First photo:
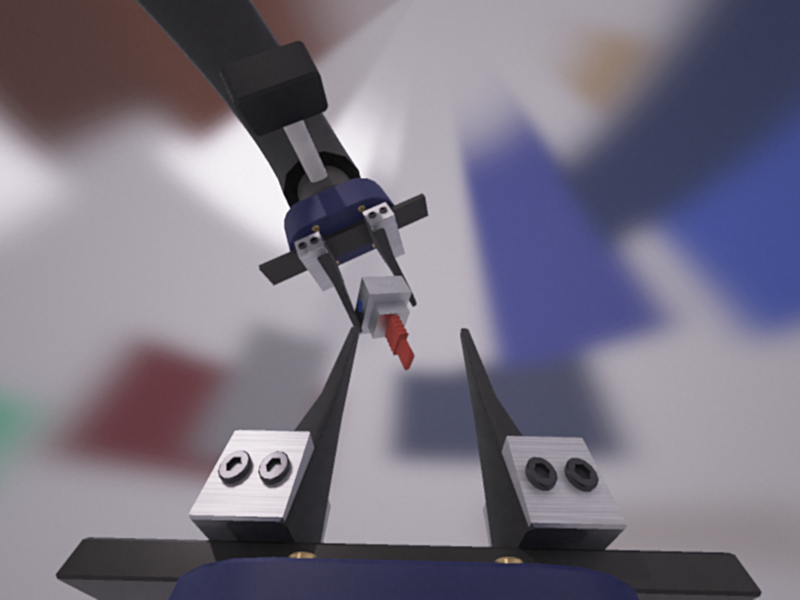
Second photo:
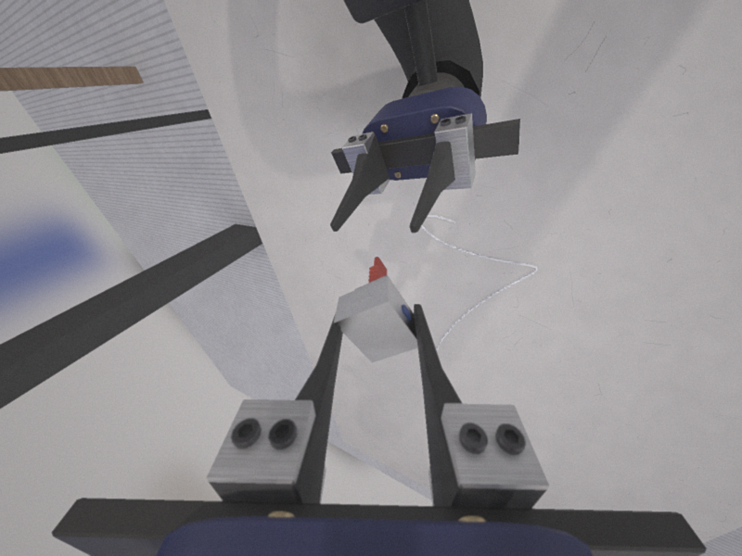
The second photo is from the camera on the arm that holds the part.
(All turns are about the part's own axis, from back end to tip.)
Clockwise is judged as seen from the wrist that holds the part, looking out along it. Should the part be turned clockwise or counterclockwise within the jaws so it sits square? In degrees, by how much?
clockwise, 30 degrees
